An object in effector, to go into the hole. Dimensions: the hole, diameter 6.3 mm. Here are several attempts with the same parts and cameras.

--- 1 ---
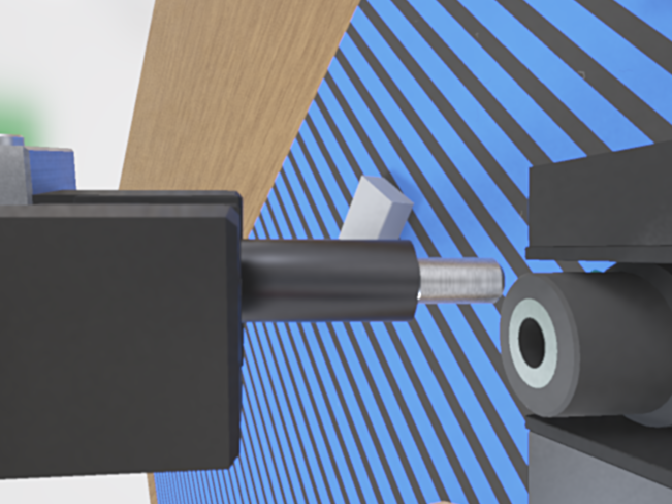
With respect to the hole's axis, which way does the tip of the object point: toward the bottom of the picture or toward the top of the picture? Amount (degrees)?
1° down
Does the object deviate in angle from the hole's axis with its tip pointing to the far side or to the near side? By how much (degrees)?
2° to the near side
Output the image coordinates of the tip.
(498, 280)

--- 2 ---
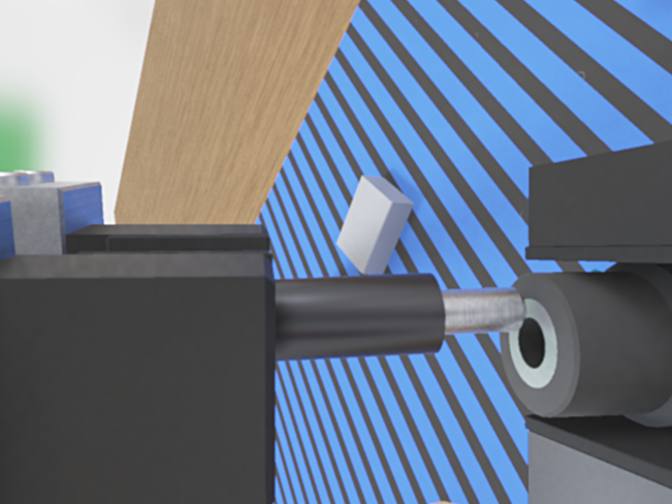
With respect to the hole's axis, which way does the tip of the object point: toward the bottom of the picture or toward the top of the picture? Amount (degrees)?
2° up
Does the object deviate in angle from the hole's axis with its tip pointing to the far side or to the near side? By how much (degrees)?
2° to the near side
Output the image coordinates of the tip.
(518, 308)

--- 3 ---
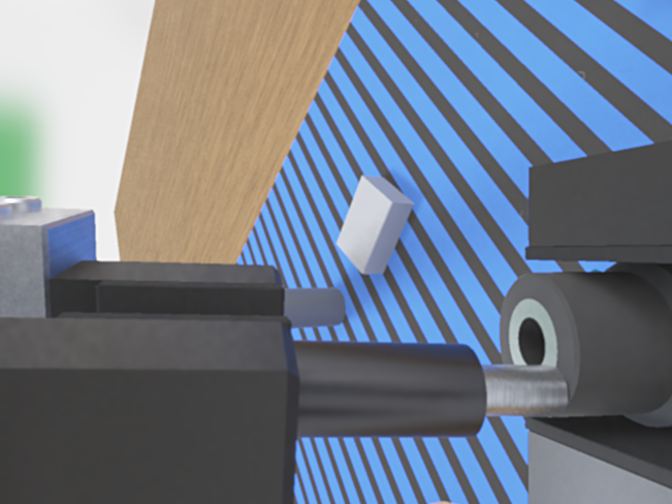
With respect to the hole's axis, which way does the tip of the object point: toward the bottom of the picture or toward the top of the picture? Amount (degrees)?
2° down
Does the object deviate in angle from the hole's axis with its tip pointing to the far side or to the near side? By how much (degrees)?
3° to the far side
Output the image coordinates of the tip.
(558, 390)

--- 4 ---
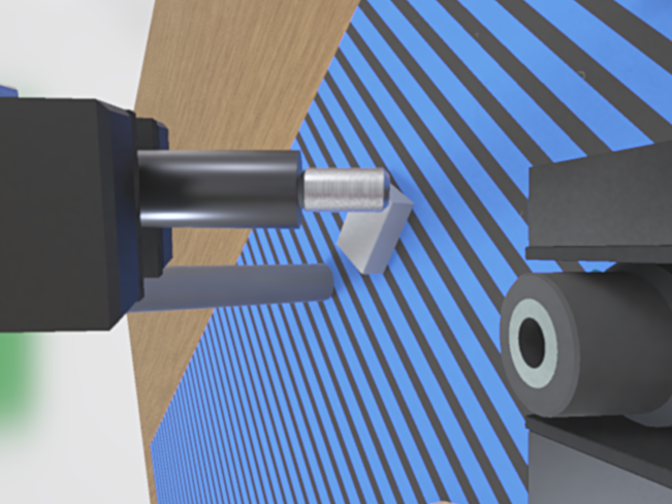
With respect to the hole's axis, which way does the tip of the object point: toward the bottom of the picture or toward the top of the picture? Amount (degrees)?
2° down
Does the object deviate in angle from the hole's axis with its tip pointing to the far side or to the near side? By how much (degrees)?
10° to the near side
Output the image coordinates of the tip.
(388, 190)

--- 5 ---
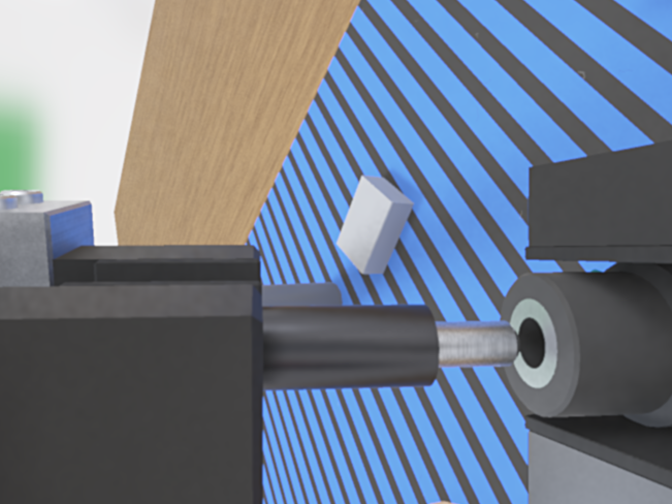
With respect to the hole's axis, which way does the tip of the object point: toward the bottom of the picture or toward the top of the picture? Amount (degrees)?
0°
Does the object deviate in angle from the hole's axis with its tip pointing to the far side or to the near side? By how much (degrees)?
0°
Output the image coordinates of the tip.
(511, 343)

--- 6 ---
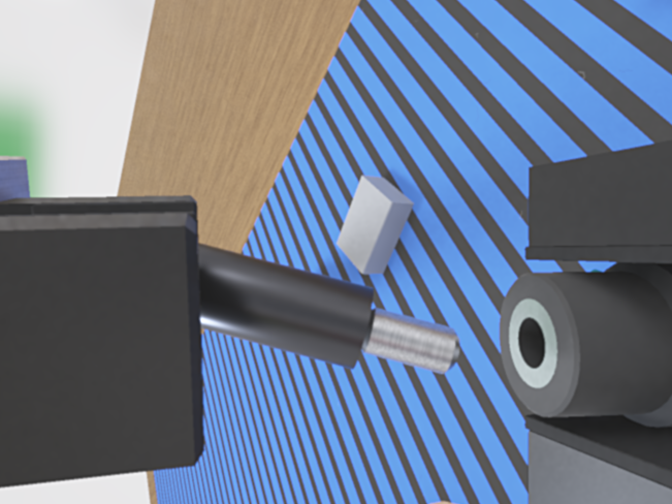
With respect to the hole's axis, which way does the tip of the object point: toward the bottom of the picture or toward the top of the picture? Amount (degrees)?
16° down
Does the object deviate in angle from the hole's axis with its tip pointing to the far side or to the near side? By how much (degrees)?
5° to the near side
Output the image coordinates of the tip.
(454, 352)

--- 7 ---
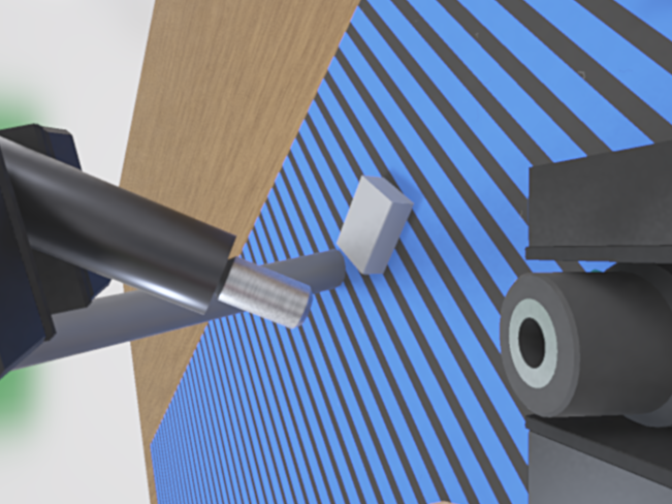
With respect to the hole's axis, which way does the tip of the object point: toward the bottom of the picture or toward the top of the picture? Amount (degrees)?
22° down
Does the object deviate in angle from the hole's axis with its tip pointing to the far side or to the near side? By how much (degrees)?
8° to the far side
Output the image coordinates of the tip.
(306, 309)

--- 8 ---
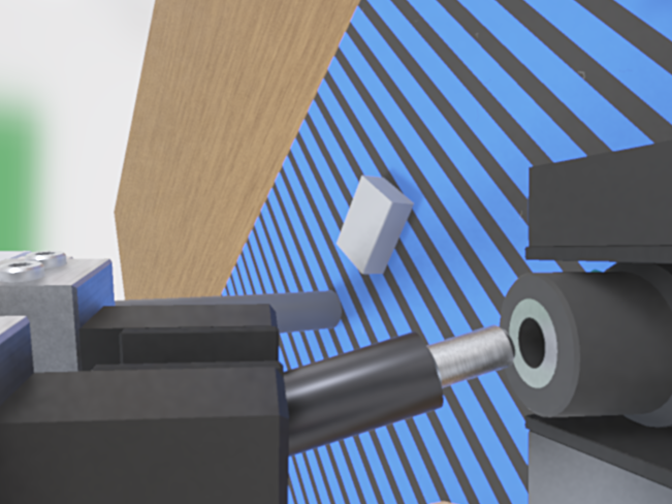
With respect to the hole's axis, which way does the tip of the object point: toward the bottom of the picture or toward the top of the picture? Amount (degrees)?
16° up
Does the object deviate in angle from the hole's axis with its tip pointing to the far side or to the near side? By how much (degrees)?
4° to the near side
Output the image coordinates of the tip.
(507, 343)
